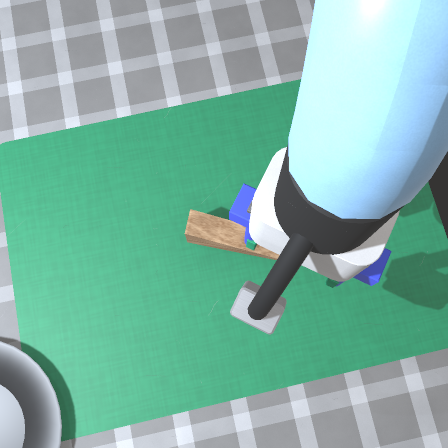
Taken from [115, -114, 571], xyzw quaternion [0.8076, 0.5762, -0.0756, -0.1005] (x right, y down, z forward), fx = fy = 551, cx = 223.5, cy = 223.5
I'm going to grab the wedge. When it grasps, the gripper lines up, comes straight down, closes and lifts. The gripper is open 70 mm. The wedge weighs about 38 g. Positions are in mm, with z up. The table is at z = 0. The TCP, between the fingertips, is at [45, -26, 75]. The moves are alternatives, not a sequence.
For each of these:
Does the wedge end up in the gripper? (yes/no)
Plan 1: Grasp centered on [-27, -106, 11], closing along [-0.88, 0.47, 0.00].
yes
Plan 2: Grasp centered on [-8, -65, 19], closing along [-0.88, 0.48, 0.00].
yes
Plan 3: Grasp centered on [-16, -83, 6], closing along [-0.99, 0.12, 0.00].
yes
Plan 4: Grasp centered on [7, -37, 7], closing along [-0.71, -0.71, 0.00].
no
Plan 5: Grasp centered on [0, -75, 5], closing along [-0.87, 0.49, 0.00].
yes
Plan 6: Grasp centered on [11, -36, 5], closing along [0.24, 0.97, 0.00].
no
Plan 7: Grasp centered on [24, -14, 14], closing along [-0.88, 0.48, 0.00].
no
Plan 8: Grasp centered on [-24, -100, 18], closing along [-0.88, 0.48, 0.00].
yes
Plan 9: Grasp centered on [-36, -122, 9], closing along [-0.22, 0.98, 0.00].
no
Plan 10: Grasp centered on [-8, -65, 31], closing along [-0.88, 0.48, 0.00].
no
